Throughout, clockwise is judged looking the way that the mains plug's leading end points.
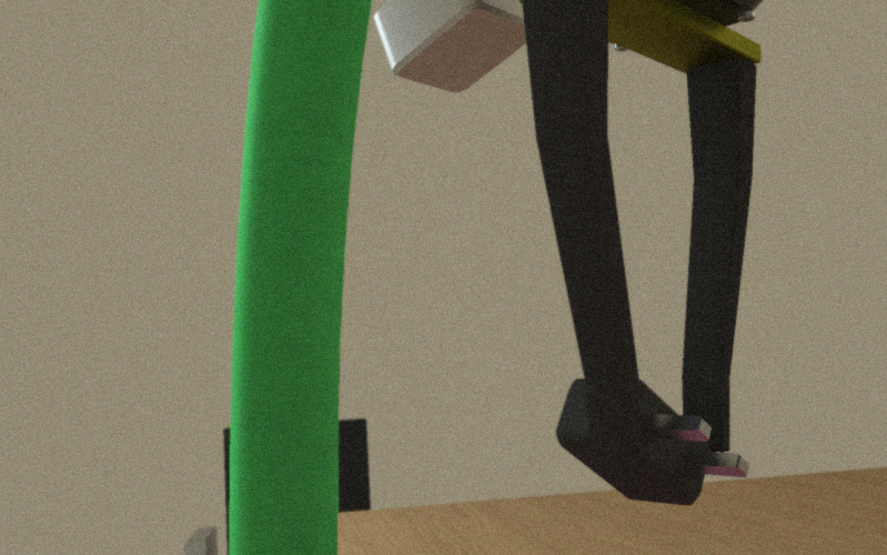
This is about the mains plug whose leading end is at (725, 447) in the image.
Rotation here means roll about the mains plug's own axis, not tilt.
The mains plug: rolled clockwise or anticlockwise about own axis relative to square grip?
anticlockwise
